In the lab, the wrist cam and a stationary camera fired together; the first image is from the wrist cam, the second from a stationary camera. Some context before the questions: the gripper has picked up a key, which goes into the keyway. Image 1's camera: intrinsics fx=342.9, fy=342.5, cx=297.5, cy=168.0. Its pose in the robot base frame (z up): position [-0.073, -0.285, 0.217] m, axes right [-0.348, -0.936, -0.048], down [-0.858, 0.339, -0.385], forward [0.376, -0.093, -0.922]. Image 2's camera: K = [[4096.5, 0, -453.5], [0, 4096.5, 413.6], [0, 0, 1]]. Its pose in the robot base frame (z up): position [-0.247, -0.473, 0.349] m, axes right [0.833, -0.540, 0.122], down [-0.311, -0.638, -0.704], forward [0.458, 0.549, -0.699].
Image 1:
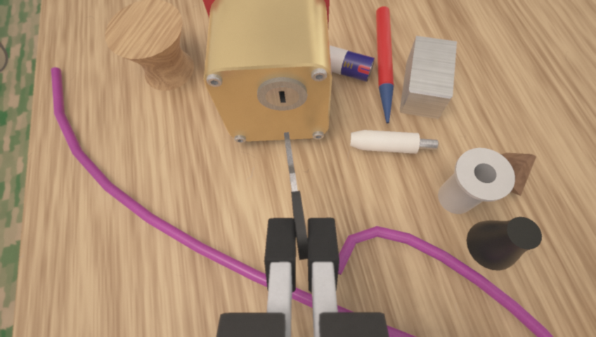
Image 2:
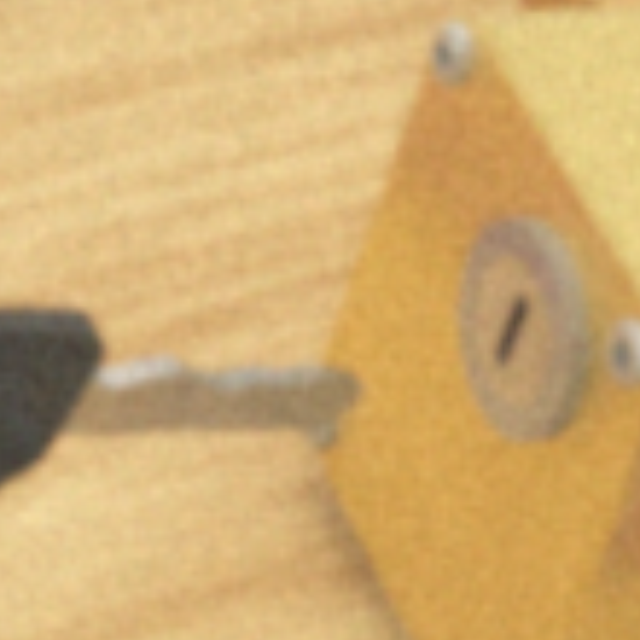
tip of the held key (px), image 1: (286, 134)
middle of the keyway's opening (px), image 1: (282, 97)
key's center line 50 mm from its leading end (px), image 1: (302, 243)
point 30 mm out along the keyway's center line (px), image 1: (283, 160)
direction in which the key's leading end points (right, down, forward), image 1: [-0.13, -0.81, 0.57]
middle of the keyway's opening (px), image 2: (512, 330)
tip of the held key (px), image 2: (354, 391)
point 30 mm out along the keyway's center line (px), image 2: (222, 357)
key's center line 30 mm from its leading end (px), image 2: (96, 396)
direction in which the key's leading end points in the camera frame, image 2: [0.88, -0.02, 0.47]
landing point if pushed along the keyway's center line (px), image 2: (501, 377)
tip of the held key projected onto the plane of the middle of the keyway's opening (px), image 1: (285, 103)
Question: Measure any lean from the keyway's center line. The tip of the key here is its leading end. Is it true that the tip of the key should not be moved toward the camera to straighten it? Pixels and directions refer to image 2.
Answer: No
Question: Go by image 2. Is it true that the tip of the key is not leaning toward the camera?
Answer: Yes
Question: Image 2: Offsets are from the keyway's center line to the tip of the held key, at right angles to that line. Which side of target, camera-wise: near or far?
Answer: Far.
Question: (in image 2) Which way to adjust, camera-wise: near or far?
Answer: Near.
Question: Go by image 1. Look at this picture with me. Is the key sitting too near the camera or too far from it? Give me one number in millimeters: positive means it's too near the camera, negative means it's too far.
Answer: -5.1 mm
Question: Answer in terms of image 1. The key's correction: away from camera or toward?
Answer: Toward the camera.
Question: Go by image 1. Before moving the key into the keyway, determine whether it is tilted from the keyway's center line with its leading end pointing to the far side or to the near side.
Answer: far side
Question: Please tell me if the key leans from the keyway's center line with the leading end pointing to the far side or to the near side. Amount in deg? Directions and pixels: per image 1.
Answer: far side, 12.6°
